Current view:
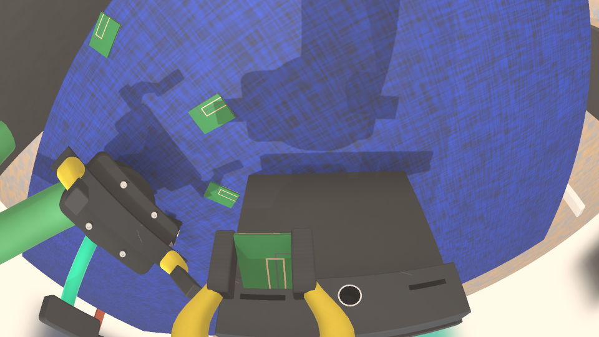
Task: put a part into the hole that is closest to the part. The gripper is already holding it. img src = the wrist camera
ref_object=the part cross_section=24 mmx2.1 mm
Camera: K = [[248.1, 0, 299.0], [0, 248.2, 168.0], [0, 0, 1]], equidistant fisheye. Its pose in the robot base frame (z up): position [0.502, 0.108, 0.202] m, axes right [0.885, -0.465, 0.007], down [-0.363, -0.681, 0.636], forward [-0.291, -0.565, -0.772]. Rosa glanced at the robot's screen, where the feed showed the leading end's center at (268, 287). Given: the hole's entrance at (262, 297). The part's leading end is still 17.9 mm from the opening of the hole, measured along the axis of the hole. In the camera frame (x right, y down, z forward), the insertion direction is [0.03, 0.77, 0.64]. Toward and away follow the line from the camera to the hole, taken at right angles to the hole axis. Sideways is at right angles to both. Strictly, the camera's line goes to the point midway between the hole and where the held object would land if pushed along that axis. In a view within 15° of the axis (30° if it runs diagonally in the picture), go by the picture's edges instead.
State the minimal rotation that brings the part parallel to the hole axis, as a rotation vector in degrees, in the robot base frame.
[18, -9, 1]
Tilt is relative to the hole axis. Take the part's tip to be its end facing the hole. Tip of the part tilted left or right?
Left
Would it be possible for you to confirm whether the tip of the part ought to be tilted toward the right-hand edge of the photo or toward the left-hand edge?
It ought to be tilted toward the right-hand edge.
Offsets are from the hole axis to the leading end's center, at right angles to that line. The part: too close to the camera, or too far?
Too close
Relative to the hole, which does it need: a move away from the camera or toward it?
away
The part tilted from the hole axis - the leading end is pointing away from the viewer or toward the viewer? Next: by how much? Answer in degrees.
toward, 18 degrees
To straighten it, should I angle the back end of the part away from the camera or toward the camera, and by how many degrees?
Toward the camera, 18 degrees
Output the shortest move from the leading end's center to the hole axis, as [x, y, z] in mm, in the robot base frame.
[-5.1, 2.5, -1.3]
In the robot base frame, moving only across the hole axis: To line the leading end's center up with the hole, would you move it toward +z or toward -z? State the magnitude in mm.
-z, 1.3 mm
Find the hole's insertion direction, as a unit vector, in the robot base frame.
[-0.44, -0.90, 0.00]
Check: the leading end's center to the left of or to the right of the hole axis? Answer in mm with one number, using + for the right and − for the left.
4.8
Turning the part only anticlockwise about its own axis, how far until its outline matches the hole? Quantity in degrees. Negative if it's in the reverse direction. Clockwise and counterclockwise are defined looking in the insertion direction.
-2
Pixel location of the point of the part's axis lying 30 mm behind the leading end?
(262, 238)
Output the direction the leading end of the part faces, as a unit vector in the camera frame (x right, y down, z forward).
[0.01, 0.94, 0.33]
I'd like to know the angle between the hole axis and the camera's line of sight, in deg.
23 degrees
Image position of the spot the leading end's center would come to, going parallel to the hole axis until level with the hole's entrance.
(272, 299)
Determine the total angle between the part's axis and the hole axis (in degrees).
20 degrees
